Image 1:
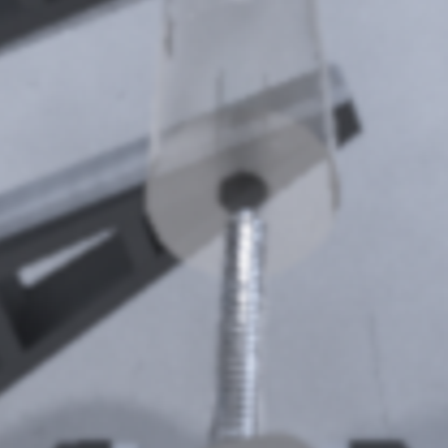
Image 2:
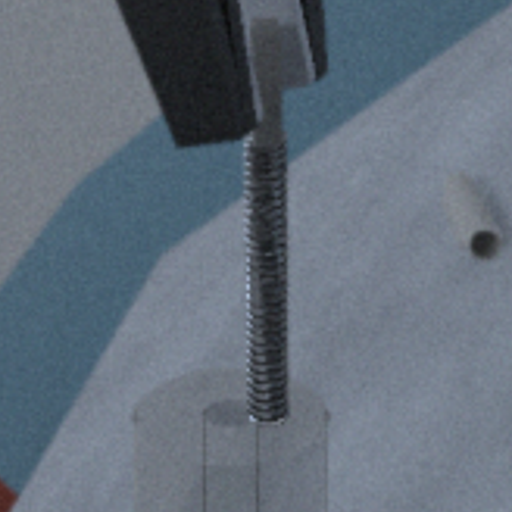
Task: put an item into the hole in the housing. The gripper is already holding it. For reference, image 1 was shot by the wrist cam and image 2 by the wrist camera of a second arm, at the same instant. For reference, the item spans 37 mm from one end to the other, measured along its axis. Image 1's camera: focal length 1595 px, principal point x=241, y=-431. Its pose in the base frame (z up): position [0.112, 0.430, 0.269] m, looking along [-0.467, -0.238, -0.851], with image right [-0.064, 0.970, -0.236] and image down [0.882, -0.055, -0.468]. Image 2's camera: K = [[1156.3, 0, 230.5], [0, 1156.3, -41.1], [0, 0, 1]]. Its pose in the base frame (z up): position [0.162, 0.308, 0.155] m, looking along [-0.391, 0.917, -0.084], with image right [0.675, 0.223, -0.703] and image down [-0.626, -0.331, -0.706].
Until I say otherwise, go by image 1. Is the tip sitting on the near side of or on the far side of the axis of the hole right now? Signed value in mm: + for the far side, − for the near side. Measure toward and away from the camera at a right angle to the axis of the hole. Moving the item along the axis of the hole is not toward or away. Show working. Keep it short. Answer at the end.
Image 1: tip at x=246, y=229, hole at x=243, y=194
Image 2: tip at x=268, y=415, hole at x=231, y=413
Let g be the gap along the axis, d the offset away from image 1's camera, and s the offset to the right in image 1
s ≈ 0.2 mm
In image 1 it looks 3.0 mm out along the axis: 0.58 g + 0.81 d = 3.0
In image 2 it looks -0.2 mm out along the axis: 0.88 g - 0.15 d + 0.44 s = -0.2
Solving: g = 0.3 mm, d = 3.5 mm
=> 3.5
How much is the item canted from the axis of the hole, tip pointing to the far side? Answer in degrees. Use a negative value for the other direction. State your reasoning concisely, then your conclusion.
If it were straight, the item would be seen about 36° from end-on
It's seen about 37° from end-on
Its tail end leans 37 - 36 = 1° to the far side, so its tip points to the near side
=> -1
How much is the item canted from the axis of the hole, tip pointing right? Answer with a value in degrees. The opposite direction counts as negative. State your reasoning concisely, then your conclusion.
Tip at x=246, y=229
20 mm back along its center line: x=236, y=389
If it were straight, that would be at x=248, y=389
The difference has a component of 11.6 px left
At about 12.42 px/mm, that's 11.6 / 12.42 = 0.9 mm
Its tail end leans asin(0.9 / 20) = 3° that way, so its tip points right
=> 3
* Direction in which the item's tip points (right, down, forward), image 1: [0.04, -0.24, 0.97]
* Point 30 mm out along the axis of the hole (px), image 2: x=231, y=93
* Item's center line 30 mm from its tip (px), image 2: x=264, y=97
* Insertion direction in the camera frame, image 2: [0.00, 0.99, 0.11]
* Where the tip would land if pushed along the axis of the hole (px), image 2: x=268, y=418
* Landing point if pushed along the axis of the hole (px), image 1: x=246, y=227
